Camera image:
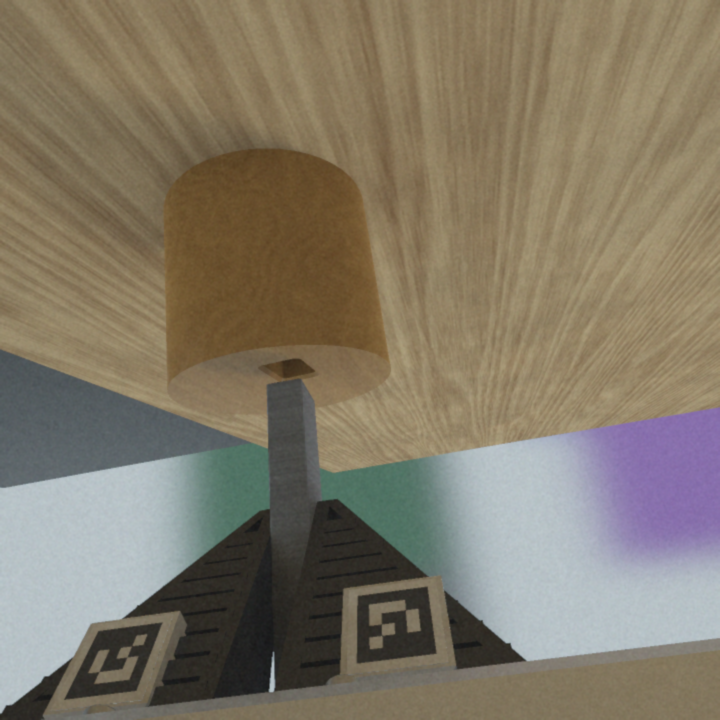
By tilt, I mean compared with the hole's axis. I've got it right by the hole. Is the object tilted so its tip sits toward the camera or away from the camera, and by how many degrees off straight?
Tip away from the camera, 10°
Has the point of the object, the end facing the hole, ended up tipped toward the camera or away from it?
Away from it
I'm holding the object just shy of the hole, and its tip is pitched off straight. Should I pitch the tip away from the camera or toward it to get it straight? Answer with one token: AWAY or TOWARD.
TOWARD
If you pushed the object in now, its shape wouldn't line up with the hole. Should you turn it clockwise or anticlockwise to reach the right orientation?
Turn it anticlockwise.
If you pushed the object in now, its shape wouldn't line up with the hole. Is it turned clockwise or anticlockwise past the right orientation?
It's turned clockwise past it.
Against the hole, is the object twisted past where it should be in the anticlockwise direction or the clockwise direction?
clockwise
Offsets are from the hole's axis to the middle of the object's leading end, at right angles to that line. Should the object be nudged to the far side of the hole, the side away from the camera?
Yes
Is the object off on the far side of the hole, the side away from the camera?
No
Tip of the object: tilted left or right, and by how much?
Right by 2°
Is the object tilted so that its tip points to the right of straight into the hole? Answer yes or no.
yes
